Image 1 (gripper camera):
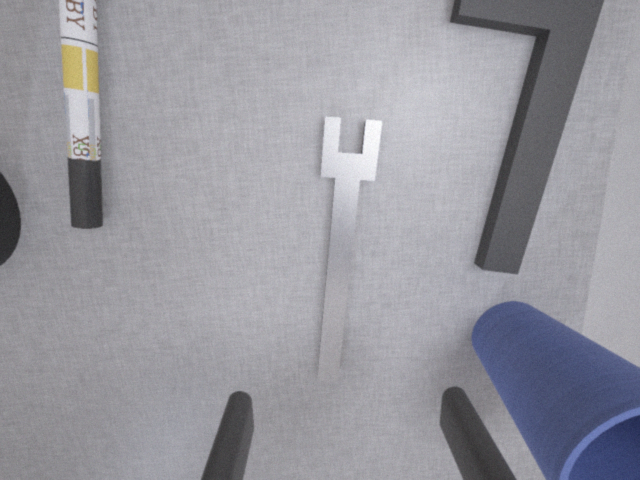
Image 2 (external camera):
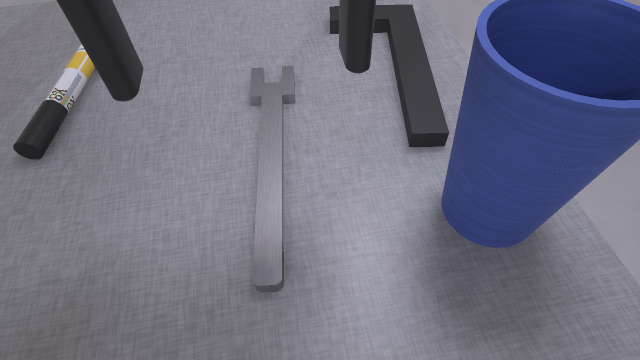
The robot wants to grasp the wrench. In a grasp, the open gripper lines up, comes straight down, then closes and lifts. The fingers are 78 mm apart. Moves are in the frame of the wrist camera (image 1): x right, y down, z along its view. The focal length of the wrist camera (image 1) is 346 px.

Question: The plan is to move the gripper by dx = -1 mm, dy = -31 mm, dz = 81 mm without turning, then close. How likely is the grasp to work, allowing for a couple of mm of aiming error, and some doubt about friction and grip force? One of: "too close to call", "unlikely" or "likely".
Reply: too close to call

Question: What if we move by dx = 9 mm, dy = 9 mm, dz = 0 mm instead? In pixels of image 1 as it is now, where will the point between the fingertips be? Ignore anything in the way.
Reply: (368, 429)

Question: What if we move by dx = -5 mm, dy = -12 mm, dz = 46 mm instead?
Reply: (332, 347)

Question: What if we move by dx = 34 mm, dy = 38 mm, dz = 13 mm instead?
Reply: (417, 478)

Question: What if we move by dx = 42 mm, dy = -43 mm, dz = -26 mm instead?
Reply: (474, 321)
